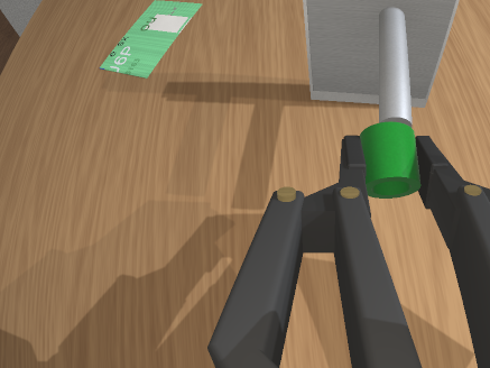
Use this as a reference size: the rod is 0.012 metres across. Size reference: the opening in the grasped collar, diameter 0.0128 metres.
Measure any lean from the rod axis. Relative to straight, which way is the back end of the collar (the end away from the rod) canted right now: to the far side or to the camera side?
Far side

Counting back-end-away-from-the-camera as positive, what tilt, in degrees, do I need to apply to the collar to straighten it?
-3.0 degrees

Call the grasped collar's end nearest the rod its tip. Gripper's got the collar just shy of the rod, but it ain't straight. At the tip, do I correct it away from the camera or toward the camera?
Away

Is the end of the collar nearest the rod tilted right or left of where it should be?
left

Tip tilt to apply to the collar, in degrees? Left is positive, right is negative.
-4.9°

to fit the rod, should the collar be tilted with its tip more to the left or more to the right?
right

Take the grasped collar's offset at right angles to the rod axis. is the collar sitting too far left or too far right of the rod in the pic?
too far left

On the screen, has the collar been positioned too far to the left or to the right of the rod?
It has been positioned too far to the left.

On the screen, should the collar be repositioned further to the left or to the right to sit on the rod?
It should be repositioned further to the right.
